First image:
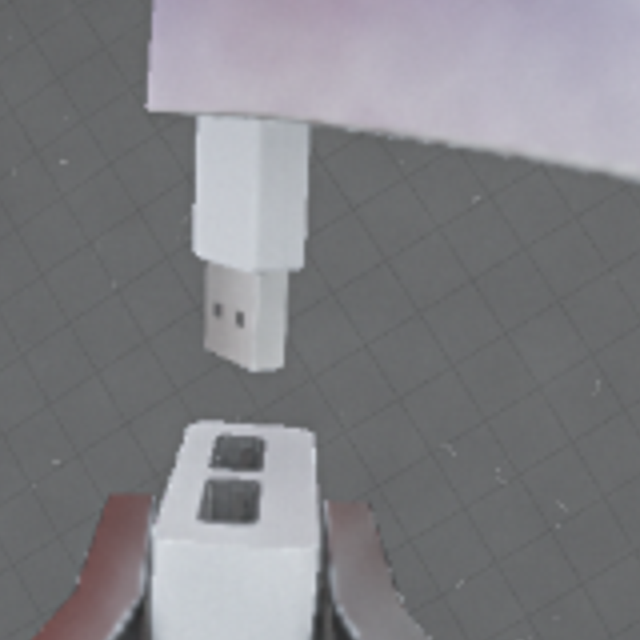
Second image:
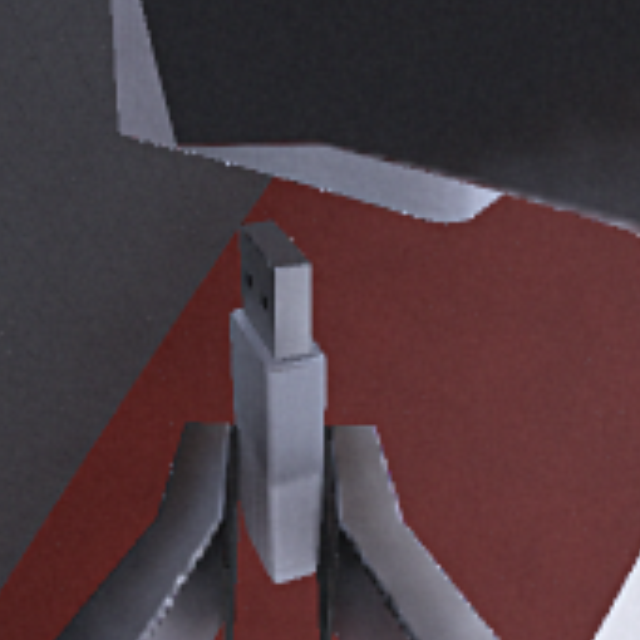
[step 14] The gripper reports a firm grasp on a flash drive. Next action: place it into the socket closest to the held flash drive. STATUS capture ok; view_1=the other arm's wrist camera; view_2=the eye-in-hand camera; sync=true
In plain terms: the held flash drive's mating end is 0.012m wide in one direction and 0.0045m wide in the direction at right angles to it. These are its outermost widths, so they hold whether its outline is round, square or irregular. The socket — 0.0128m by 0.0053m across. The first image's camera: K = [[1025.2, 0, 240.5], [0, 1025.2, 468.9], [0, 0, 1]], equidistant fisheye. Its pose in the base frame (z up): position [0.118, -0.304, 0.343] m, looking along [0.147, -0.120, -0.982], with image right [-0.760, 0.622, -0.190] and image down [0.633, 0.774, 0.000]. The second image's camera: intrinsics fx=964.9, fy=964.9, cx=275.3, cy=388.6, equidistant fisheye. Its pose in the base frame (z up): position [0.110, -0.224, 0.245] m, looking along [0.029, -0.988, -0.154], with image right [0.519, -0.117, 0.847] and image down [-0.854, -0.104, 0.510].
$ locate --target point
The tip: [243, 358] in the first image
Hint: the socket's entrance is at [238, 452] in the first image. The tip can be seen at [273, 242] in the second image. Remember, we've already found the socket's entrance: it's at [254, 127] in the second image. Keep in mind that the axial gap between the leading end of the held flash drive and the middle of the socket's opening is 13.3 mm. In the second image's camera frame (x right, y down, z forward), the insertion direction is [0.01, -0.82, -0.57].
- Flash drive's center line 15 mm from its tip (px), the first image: [247, 237]
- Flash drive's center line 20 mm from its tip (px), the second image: [276, 386]
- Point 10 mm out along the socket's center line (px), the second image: [254, 210]
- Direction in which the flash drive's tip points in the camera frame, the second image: [-0.02, -0.82, -0.58]
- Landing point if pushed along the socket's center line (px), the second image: [274, 133]
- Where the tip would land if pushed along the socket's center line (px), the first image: [237, 459]

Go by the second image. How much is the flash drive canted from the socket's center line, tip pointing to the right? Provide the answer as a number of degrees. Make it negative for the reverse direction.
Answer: -1

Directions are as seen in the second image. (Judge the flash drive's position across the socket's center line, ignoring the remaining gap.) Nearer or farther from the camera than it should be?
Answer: nearer

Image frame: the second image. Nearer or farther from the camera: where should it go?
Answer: farther

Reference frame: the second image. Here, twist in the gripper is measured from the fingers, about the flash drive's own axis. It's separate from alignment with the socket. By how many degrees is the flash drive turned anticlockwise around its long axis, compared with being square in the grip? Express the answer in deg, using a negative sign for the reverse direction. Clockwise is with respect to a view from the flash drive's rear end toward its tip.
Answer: -21

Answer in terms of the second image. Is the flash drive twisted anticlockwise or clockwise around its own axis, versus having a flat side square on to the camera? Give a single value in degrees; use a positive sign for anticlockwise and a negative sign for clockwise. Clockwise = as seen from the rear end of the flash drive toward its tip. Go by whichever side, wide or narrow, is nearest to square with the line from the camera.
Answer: -20

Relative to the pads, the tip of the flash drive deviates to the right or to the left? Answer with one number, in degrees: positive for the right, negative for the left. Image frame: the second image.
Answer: -2

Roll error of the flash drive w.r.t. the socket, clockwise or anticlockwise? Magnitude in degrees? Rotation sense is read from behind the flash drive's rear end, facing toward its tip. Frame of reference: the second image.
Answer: 34° anticlockwise

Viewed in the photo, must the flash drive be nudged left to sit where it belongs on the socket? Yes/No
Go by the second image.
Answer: Yes

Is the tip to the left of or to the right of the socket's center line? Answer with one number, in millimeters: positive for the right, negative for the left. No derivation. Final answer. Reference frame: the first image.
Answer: 0
